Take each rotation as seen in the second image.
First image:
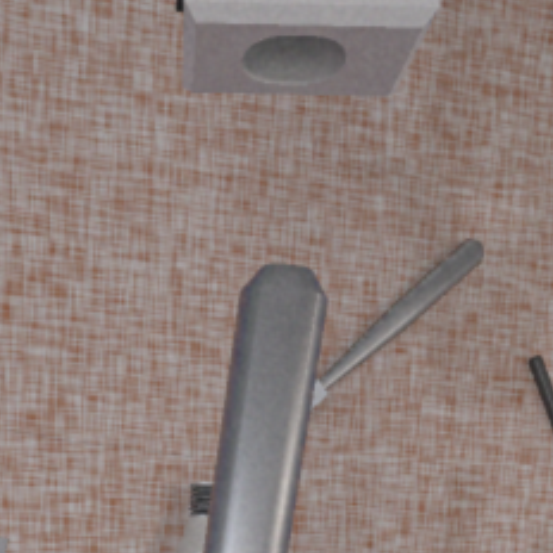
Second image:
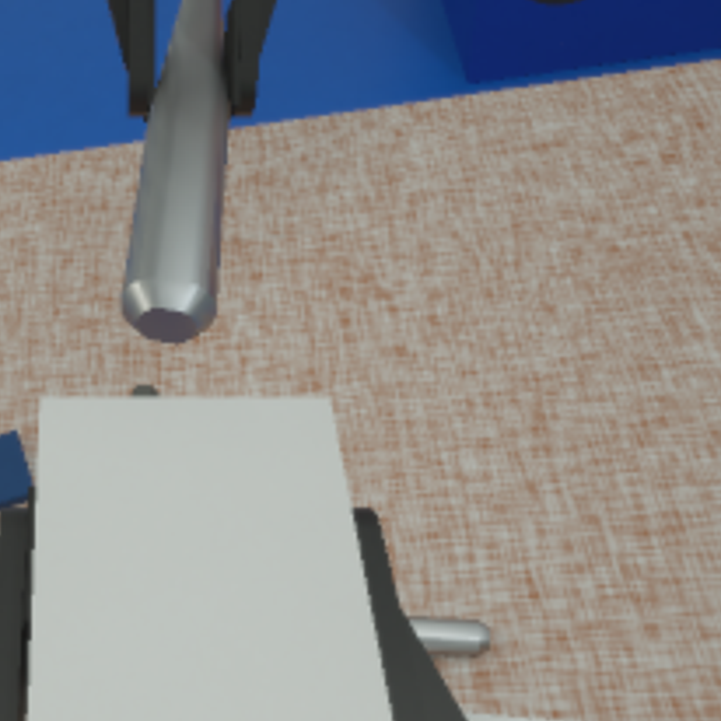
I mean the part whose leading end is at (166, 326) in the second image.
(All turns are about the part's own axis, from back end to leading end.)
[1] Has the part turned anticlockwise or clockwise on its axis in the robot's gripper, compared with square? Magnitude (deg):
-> 5.6° clockwise
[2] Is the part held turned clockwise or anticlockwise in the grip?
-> Clockwise
